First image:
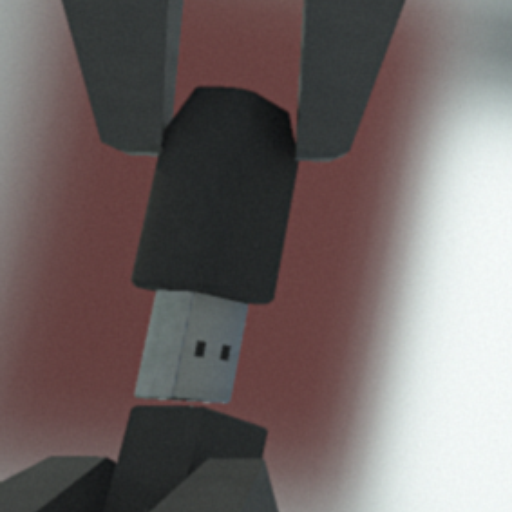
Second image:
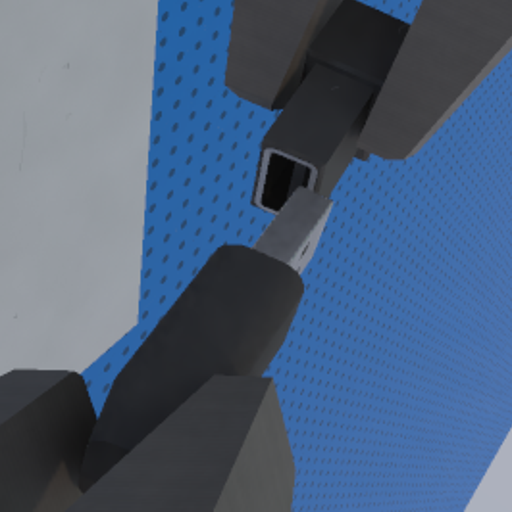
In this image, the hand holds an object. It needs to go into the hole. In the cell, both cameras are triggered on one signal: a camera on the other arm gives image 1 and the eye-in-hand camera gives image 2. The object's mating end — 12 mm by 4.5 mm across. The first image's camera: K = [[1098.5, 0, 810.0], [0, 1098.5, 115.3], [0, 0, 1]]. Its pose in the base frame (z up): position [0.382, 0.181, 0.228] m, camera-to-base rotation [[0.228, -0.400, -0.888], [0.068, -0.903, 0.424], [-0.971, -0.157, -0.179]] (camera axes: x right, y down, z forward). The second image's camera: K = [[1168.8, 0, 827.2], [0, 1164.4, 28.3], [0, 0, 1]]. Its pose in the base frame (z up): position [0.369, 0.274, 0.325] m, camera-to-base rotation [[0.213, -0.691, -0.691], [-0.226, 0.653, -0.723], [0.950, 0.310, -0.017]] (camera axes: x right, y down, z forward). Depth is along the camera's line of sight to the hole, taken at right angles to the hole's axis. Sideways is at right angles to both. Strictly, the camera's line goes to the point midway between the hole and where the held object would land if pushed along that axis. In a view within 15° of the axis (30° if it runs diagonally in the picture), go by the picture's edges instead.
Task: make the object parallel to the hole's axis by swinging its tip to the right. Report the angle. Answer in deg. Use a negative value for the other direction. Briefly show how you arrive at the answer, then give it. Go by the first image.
Tip at (184,400)
30 mm back along its center line: (234,148)
If it were straight, that would be at (243,158)
The difference has a component of 11.1 px to the left
At about 9.0 px/mm, that's 11.1 / 9.0 = 1.2 mm
Its rear end leans asin(1.2 / 30) = 2° that way, so its tip points to the right
Answer: -2
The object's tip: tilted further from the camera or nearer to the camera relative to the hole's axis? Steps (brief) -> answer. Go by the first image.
Tip at (184,400)
30 mm back along its center line: (234,148)
If it were straight, that would be at (243,158)
The difference has a component of 10.9 px nearer to the camera
At about 2.69 px/mm, that's 10.9 / 2.69 = 4.1 mm
Its rear end leans asin(4.1 / 30) = 8° that way, so its tip points further from the camera
Answer: Further
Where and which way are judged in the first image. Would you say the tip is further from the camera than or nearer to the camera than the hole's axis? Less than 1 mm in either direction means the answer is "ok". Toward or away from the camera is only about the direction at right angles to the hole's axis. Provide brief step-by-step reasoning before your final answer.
The first image: tip at (184,400), hole at (204,416)
The second image: tip at (306,221), hole at (285,186)
Let g be the gap along the axis, d the offset away from the first image's camera, and s the offset to the right in the first image
s ≈ -2.4 mm
In the first image it looks 1.5 mm out along the axis: 0.99 g - 0.13 d = 1.5
In the second image it looks 4.2 mm across the axis (right is positive): 0.63 d - 0.77 s = 4.2
Solving: g = 2.0 mm, d = 3.7 mm
Answer: Further
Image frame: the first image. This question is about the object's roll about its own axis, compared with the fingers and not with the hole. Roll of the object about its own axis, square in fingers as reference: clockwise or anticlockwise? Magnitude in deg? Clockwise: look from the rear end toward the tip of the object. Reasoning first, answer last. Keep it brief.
Across its tip, its midline runs from (164,399) to (203,401)
Square in the fingers, that would run from (161,399) to (206,401)
So it's rolled about 28° clockwise
Answer: Clockwise, 28 deg
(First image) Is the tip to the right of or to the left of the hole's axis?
Left
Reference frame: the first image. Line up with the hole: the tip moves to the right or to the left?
Right
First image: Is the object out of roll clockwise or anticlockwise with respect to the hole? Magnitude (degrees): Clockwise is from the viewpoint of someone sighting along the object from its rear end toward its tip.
Clockwise, 1 deg
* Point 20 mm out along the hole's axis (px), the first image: (245,245)
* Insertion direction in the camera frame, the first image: [-0.02, 0.91, -0.41]
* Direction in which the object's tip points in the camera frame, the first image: [-0.04, 0.96, -0.28]
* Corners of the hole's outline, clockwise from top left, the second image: (271,150), (312,167), (299,220), (260,204)
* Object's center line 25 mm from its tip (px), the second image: (186,387)
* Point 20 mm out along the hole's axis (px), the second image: (192,326)
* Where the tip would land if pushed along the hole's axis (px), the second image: (314,208)
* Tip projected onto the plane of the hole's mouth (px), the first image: (179,419)
